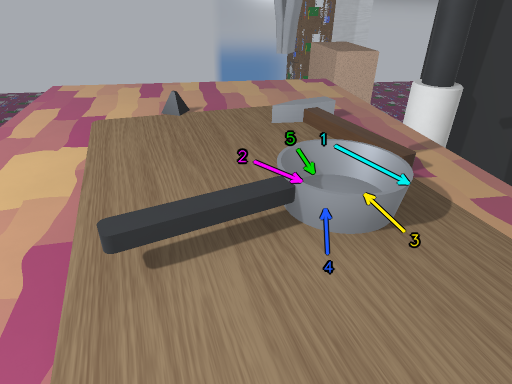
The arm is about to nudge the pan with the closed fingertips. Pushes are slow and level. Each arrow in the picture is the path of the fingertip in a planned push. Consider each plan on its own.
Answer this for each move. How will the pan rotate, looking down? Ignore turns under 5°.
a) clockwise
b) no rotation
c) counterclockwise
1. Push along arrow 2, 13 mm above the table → b
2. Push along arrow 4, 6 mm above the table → b
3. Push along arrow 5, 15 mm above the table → b
